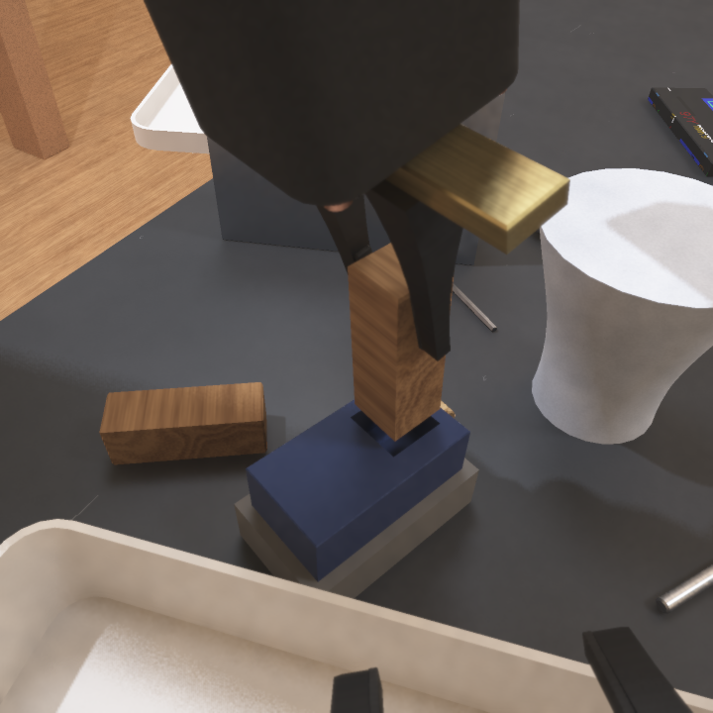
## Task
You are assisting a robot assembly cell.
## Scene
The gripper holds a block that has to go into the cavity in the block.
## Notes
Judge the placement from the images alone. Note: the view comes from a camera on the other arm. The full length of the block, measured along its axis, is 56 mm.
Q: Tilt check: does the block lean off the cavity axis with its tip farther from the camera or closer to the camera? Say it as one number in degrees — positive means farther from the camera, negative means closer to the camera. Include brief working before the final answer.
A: If it were straight, the block would be seen about 41° from end-on
It's seen about 38° from end-on
Its top leans 41 - 38 = 3° closer to the camera, so its tip points farther from the camera
So: 3

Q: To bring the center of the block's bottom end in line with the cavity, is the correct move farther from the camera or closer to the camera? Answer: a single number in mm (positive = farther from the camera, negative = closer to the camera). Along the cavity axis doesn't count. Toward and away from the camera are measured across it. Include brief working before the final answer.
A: Tip at (397, 408), cavity at (395, 420)
Gap along the axis ≈ 4.6 mm
Pushed straight in, it lands at (396, 417)
Its miss has a component of 2.9 px farther from the camera
Scale that way ≈ 2.48 px/mm
Offset = 2.9 / 2.48 = 1.2 mm
So: -1.2

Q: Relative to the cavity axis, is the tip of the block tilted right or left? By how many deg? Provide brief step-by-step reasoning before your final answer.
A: Tip at (397, 408)
50 mm back along its center line: (400, 284)
If it were straight, that would be at (409, 278)
The difference has a component of 9.0 px left
At about 3.99 px/mm, that's 9.0 / 3.99 = 2.3 mm
Its top leans asin(2.3 / 50) = 3° that way, so its tip points right
So: Right, 3°
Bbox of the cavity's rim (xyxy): [350, 387, 440, 457]
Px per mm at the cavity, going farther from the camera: 2.5
